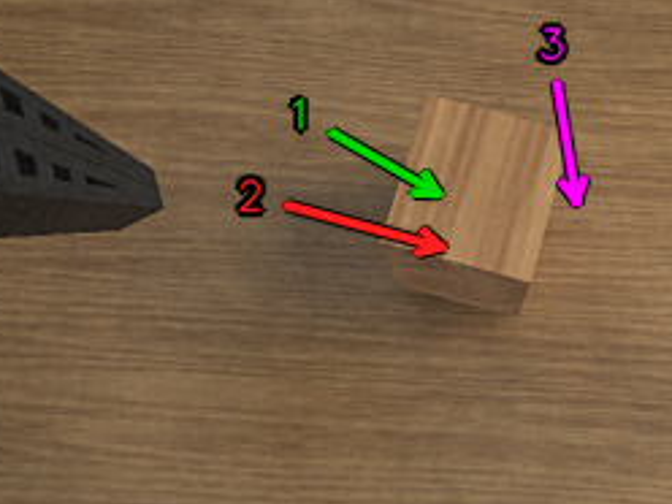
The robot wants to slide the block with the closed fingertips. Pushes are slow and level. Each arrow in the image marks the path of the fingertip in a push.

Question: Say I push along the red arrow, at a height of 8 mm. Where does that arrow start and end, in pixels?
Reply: From (287, 205) to (441, 247)

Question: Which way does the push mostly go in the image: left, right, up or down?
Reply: right

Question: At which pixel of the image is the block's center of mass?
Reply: (476, 215)

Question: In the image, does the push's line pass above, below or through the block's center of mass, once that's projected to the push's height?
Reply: Below it

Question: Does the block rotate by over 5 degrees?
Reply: Yes.
